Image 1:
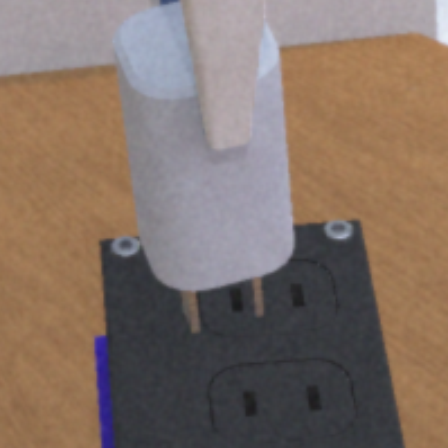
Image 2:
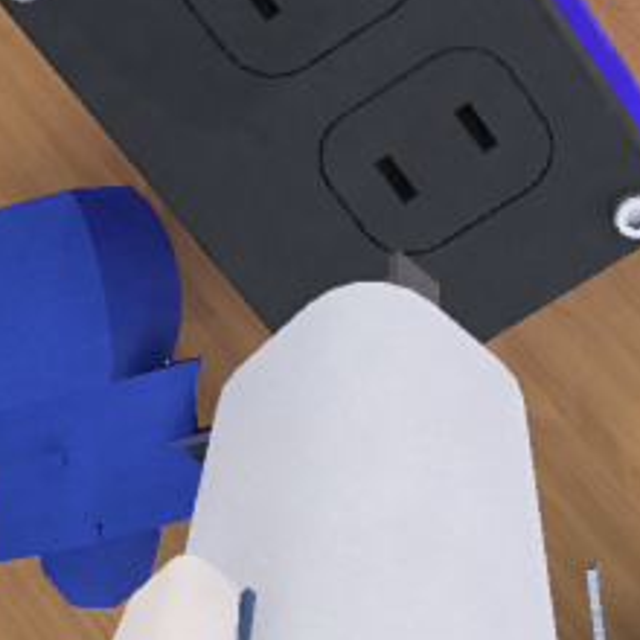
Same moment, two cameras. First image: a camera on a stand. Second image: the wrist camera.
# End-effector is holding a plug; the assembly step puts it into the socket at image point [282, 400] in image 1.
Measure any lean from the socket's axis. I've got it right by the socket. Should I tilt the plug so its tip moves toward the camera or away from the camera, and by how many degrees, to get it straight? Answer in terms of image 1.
Tip toward the camera, 2°
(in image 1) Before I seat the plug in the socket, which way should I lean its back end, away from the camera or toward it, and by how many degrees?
Away from the camera, by 2 degrees.
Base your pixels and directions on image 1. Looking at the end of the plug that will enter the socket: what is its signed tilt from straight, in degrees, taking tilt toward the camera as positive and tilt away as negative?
-2°
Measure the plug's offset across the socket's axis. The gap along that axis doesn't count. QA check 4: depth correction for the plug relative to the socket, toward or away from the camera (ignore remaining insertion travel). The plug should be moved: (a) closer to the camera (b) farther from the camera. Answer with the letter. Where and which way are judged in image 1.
b
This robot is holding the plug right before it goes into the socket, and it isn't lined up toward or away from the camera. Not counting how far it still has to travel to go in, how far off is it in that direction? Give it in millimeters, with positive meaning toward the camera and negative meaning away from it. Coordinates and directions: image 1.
+2.5 mm
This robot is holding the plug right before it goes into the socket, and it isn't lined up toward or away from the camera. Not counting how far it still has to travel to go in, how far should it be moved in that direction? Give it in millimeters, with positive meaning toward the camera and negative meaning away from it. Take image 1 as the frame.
-2.5 mm
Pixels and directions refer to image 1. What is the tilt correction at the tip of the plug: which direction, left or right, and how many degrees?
Left, 3°
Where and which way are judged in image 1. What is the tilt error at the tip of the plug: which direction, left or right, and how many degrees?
Right, 3°
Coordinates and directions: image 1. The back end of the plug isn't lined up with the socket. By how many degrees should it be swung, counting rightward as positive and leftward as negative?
+3°
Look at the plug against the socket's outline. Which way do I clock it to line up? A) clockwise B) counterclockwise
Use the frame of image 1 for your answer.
A
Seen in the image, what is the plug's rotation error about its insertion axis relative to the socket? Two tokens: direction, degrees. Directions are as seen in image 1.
anticlockwise 11
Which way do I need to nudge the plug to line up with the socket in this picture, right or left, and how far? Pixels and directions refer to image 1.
Right, 10.8 mm
